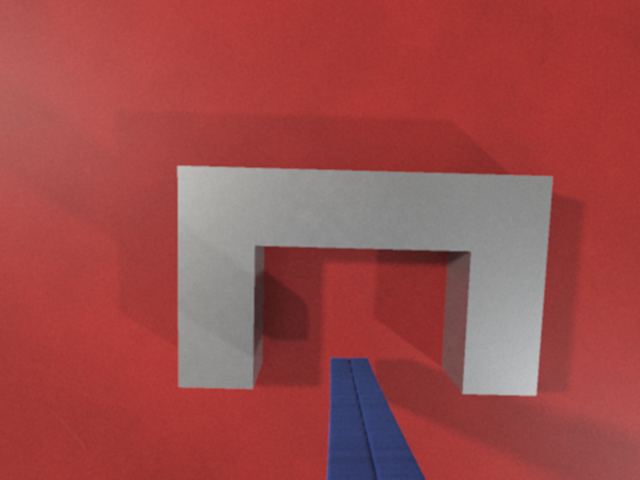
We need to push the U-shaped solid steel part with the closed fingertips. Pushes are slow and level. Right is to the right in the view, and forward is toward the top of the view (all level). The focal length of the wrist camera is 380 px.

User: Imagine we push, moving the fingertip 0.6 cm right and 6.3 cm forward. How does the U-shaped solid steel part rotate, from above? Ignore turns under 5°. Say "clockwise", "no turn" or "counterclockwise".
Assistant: no turn
